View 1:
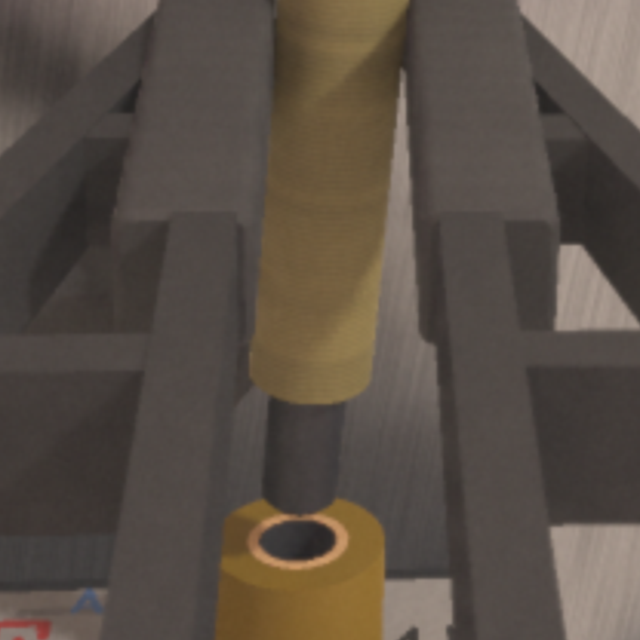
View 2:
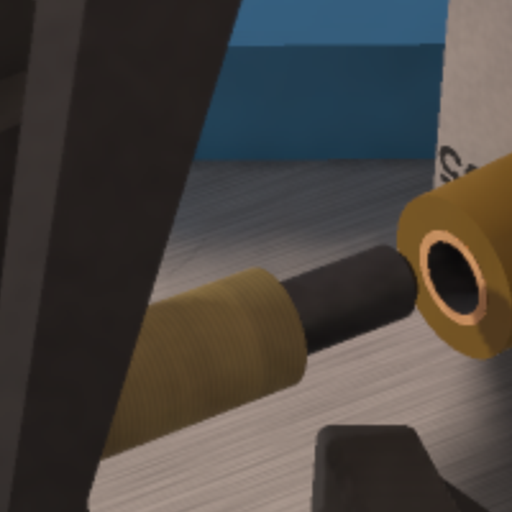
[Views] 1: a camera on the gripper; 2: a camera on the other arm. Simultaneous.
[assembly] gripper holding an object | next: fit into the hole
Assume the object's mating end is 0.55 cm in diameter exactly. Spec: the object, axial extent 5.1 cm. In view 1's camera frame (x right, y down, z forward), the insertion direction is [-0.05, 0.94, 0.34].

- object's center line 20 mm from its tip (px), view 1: (320, 260)
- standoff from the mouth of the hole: 4.9 mm
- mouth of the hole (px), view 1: (298, 540)
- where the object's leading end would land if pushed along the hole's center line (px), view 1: (298, 559)
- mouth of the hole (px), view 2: (453, 278)
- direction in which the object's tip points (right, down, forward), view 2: [0.85, -0.34, 0.40]

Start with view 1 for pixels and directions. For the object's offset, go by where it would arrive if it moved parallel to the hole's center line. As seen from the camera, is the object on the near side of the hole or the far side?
near

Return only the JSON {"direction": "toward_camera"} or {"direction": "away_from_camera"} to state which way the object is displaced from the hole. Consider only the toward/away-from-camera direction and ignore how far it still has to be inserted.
{"direction": "toward_camera"}
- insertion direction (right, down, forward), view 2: [0.81, -0.41, 0.41]

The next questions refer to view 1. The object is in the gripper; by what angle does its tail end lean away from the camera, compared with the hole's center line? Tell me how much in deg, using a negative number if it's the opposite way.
-3

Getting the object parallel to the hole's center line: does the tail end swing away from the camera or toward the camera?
away
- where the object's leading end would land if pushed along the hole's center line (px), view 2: (455, 251)

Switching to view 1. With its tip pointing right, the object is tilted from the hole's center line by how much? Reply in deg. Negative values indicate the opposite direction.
-4

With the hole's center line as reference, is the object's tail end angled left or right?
right
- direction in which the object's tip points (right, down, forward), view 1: [-0.13, 0.92, 0.37]
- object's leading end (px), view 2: (402, 277)
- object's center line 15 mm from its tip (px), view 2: (222, 345)
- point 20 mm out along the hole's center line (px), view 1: (298, 301)
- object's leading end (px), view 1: (298, 501)

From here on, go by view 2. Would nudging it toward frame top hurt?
Yes

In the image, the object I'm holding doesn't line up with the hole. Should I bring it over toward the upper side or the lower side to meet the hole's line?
lower
